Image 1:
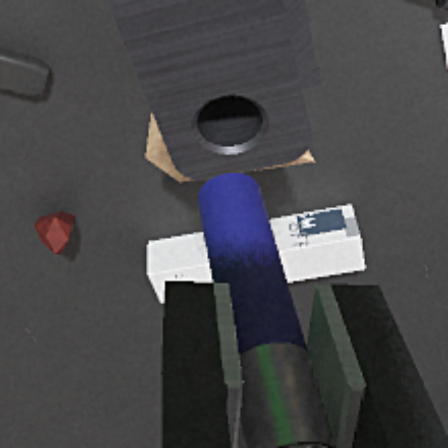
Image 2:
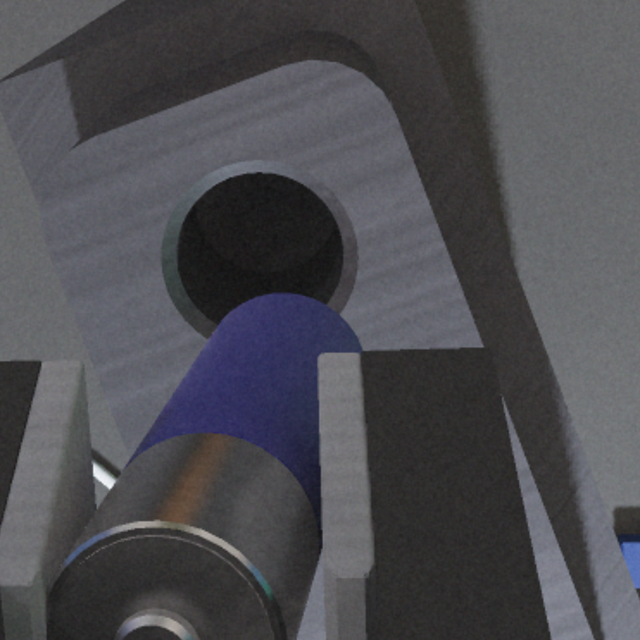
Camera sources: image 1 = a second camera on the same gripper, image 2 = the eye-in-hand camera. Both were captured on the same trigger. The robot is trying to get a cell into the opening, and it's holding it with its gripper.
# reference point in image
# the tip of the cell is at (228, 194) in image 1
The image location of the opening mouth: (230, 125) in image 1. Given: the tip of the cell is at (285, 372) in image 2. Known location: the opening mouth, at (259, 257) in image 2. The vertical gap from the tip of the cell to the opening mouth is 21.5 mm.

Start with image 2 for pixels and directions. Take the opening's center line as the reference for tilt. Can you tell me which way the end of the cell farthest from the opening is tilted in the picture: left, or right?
Left

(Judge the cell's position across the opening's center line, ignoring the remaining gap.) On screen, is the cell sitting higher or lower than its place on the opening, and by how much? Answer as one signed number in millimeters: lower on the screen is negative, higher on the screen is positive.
-3.1 mm

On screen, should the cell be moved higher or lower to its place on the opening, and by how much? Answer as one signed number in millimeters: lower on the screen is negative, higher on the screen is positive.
+3.1 mm

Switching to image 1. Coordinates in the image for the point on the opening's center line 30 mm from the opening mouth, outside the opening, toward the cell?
(243, 247)

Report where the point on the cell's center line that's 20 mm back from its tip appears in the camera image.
(252, 295)

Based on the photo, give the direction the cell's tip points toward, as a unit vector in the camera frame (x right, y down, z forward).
[-0.11, -0.63, 0.77]

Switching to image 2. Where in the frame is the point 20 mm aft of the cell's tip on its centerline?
(241, 468)

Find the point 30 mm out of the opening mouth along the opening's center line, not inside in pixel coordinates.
(246, 357)

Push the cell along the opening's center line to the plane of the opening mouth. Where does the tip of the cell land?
(289, 298)

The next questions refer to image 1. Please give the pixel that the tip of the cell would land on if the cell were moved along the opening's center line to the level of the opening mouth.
(220, 112)
